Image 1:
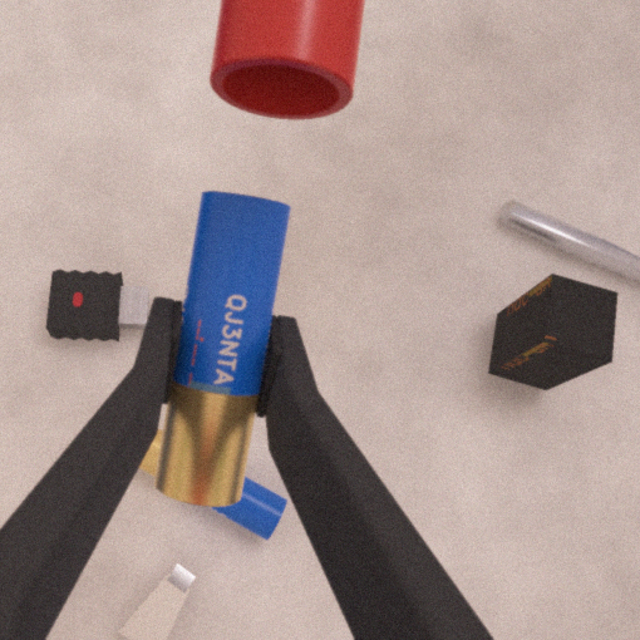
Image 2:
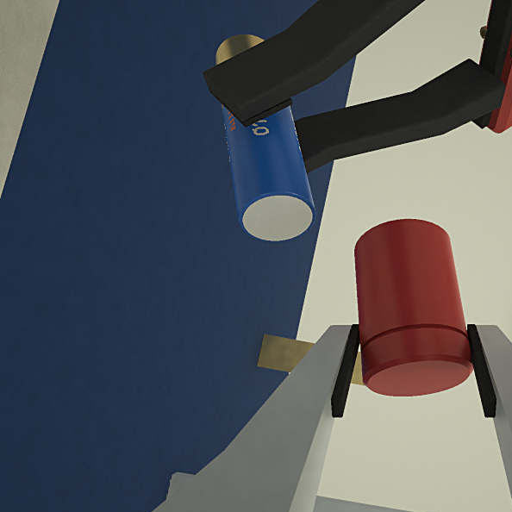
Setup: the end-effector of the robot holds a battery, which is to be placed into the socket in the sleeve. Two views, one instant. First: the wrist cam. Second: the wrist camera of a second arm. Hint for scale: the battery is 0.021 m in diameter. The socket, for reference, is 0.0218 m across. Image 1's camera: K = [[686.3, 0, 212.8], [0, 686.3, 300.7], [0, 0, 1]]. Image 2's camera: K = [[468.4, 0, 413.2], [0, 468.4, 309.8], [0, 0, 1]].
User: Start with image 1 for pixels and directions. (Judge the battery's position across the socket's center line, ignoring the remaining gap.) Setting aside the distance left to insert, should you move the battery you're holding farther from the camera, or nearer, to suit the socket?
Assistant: Nearer
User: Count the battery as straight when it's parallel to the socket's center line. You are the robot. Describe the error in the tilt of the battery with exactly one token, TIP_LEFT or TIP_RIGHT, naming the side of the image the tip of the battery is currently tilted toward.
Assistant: TIP_RIGHT
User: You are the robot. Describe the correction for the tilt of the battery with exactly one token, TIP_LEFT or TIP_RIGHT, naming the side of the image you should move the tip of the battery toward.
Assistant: TIP_LEFT
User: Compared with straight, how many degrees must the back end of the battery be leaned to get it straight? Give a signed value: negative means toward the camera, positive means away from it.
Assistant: -9.6°
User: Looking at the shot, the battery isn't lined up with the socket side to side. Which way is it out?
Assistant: Left
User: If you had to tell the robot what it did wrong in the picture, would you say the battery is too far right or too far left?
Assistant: I'd say it's too far left.
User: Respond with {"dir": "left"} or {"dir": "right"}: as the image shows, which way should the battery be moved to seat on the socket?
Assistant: {"dir": "right"}
